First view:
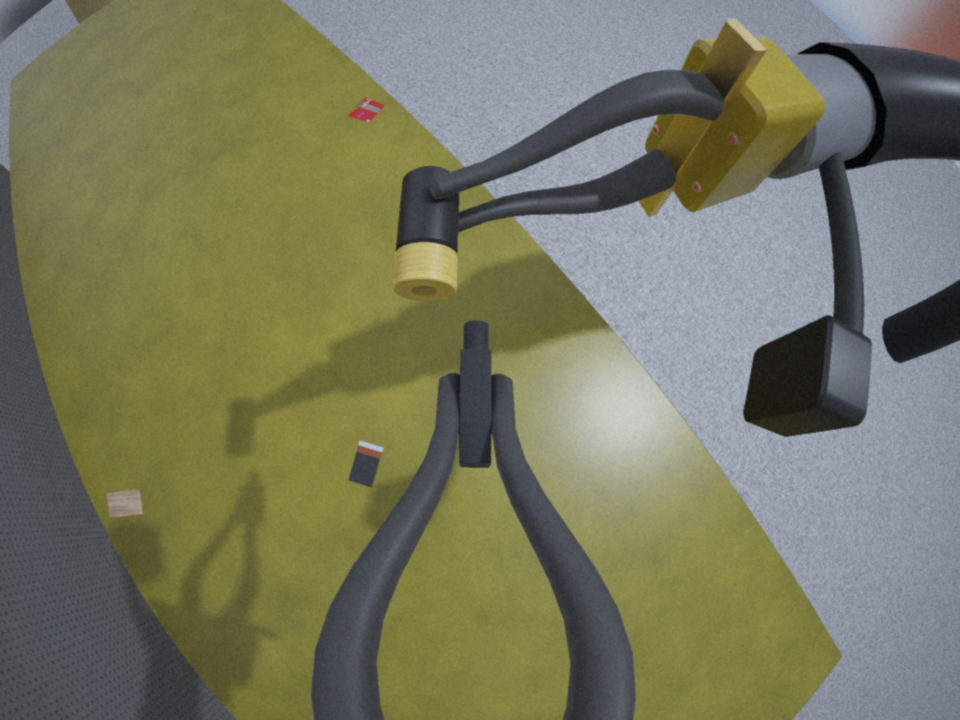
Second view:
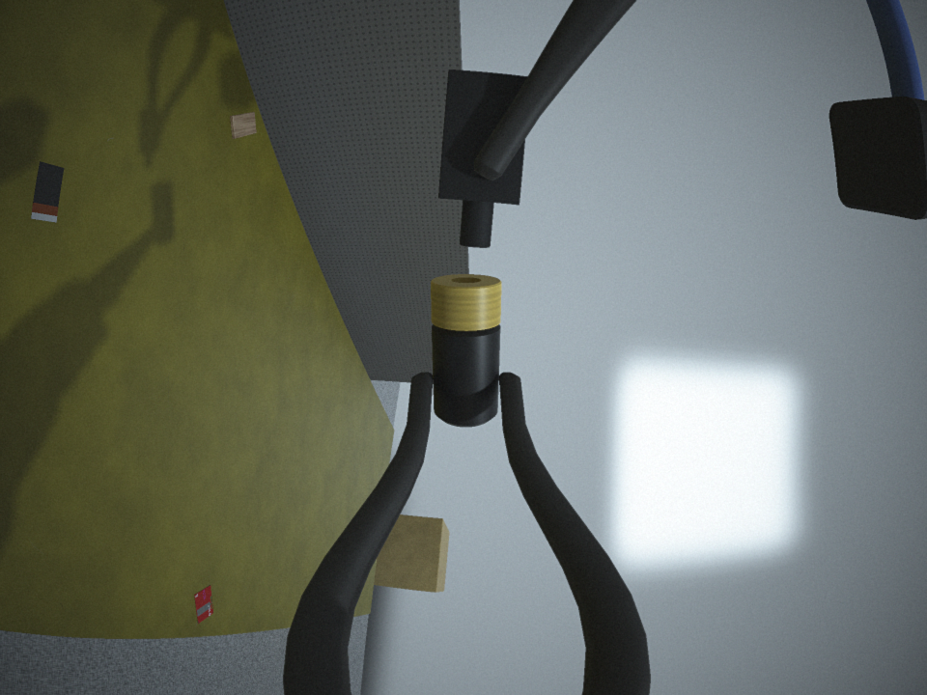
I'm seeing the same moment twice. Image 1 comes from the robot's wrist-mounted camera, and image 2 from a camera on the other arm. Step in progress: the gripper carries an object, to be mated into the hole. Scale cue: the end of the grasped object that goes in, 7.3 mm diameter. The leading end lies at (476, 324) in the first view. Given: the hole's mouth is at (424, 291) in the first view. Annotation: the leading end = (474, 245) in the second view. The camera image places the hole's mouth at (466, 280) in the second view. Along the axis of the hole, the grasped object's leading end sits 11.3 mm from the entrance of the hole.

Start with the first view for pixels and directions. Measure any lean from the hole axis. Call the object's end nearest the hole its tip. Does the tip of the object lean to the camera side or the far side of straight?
It leans to the far side, by 4°.
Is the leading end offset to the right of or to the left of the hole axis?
Right
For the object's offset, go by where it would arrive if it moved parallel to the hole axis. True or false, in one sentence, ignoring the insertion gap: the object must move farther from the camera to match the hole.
True, it must move farther from the camera.
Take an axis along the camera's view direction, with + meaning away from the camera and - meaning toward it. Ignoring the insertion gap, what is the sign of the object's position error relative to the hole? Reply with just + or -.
-
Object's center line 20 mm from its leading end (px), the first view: (475, 391)
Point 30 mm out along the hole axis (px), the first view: (420, 388)
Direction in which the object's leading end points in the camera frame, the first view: [0.01, -0.96, 0.30]
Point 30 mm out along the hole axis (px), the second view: (466, 170)
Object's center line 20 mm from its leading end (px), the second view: (481, 161)
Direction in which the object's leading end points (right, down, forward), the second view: [-0.08, 0.94, 0.34]
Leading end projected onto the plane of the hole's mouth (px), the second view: (474, 292)
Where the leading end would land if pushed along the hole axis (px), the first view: (476, 289)
